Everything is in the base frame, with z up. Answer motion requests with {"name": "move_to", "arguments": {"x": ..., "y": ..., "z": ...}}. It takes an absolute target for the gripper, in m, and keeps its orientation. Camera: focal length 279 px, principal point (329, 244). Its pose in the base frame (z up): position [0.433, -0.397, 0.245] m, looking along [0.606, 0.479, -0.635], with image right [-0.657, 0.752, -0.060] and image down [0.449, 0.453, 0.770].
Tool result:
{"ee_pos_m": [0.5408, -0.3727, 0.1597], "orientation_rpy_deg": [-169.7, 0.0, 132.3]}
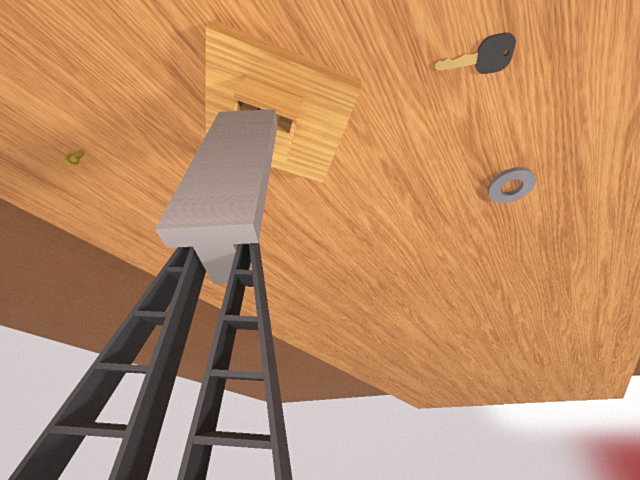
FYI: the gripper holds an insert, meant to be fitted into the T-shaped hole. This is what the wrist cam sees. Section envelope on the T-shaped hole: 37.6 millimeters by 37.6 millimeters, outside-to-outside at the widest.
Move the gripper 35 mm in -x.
{"name": "move_to", "arguments": {"x": 0.5058, "y": -0.3727, "z": 0.1597}}

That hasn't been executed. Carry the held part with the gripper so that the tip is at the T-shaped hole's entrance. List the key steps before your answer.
Now at [0.5408, -0.3727, 0.1597]
Move by [-0.0014, 0.0044, -0.0077]
x: 0.5408 - 0.0014 = 0.5394
y: -0.3727 + 0.0044 = -0.3683
z: 0.1597 - 0.0077 = 0.1520
Answer: {"name": "move_to", "arguments": {"x": 0.5394, "y": -0.3683, "z": 0.1520}}
